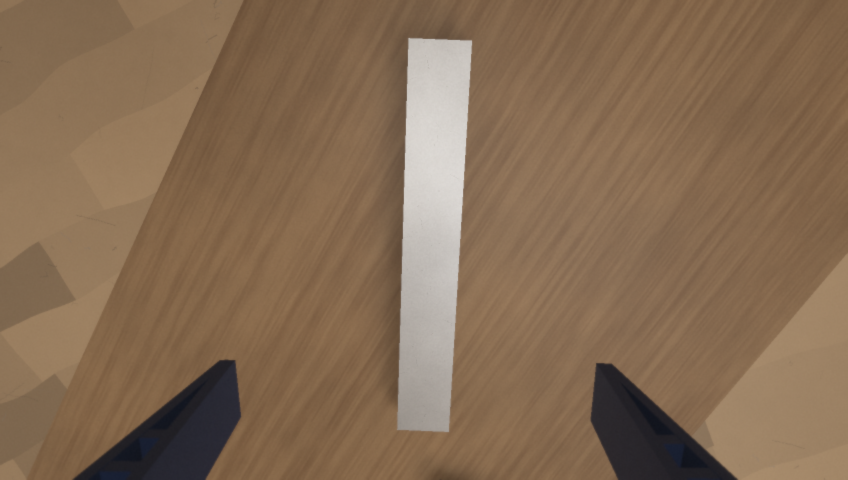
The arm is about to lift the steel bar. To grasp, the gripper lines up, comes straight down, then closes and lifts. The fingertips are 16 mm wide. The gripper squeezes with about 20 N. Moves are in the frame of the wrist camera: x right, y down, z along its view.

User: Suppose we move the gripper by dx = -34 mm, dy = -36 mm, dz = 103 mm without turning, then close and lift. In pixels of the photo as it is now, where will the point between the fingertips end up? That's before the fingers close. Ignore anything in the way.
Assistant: (342, 242)

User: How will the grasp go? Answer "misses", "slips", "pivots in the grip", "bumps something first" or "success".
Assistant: bumps something first
